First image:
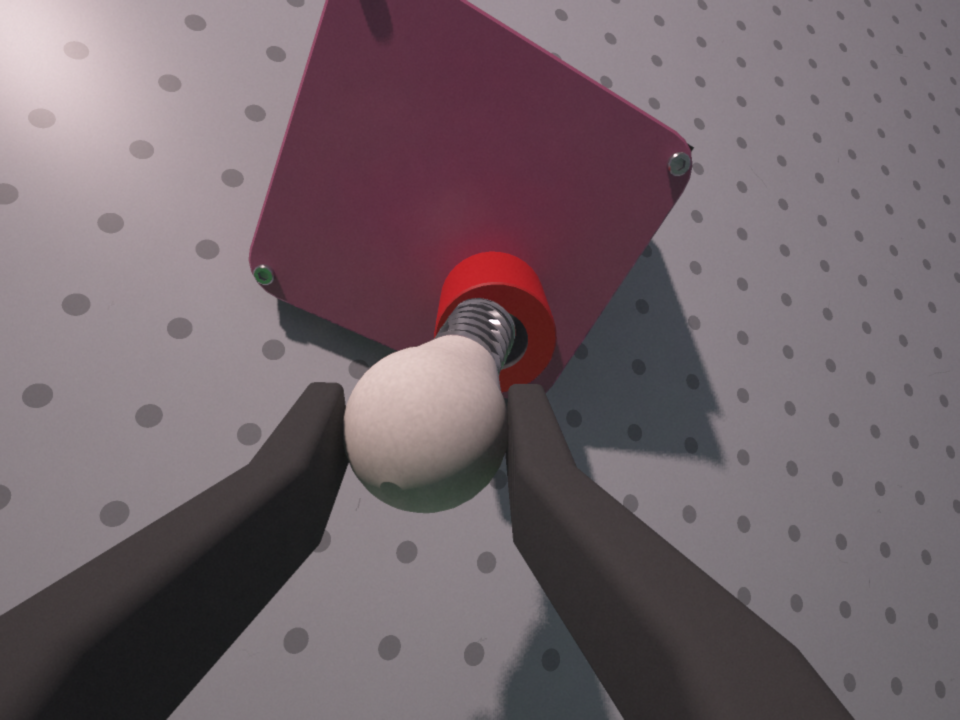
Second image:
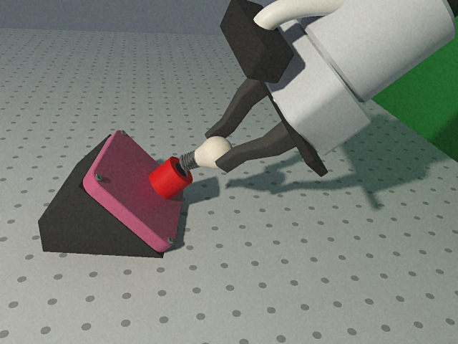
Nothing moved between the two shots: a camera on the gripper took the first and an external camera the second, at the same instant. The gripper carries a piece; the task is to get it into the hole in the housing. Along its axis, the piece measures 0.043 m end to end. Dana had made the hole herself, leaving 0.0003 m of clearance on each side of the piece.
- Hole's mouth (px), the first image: (495, 341)
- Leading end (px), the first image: (483, 326)
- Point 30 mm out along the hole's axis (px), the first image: (501, 418)
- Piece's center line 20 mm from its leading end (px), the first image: (449, 388)
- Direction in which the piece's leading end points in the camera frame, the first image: [0.30, -0.58, 0.76]
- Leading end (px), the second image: (183, 162)
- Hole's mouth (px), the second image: (181, 169)
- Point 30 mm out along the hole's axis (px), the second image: (208, 147)
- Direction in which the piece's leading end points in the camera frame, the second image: [-0.89, 0.25, 0.37]
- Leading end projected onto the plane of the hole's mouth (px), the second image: (176, 168)
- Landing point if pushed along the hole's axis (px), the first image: (483, 311)

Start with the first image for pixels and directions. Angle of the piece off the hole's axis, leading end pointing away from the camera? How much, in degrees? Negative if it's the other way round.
-8

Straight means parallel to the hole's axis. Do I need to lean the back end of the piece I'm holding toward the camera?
Yes.

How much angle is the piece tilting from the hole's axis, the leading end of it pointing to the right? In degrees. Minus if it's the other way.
19

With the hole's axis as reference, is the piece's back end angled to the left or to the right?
Left

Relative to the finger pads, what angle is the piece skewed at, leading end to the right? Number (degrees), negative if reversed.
18

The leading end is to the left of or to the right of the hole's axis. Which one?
Left

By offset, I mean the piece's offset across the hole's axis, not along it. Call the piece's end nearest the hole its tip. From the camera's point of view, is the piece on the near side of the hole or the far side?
The near side.

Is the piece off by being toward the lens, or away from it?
Toward the lens, 7.3 mm.
